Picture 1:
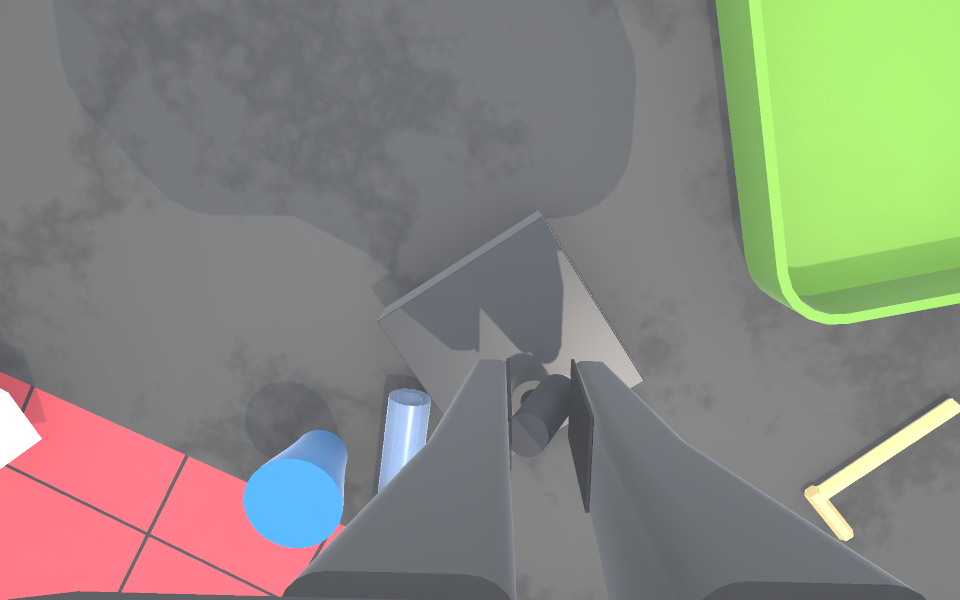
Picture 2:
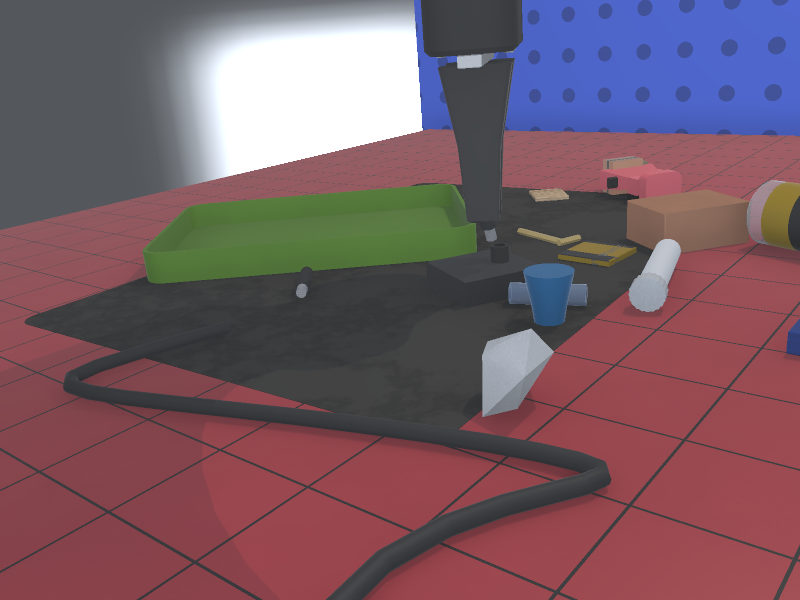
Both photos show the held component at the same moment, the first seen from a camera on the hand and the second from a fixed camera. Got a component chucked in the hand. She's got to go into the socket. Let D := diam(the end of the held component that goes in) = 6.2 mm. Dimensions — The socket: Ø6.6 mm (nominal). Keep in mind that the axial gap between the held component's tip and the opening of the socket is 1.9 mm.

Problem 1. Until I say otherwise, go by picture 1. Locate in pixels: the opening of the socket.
[533, 402]
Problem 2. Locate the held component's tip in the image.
[563, 386]
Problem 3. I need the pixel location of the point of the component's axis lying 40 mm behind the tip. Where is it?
[527, 433]
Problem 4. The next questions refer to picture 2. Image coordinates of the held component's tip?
[491, 239]
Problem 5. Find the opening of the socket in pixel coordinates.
[499, 245]
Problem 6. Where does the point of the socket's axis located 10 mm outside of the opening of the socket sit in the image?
[498, 228]
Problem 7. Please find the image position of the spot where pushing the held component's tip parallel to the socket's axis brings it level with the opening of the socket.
[491, 242]
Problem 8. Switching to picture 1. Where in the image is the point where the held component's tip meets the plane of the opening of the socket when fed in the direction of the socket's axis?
[562, 383]
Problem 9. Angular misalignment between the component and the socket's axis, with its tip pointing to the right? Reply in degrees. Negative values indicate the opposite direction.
13
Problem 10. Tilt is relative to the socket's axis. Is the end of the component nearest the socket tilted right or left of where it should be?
right
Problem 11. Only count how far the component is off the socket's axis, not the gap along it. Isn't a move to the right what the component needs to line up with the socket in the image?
No
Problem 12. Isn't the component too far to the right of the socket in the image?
Yes
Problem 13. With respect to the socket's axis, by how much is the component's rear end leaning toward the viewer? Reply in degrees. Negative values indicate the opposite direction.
12
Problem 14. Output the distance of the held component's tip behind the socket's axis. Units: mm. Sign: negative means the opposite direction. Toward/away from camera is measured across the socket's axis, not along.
-3.3
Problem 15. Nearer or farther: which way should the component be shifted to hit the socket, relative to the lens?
Farther
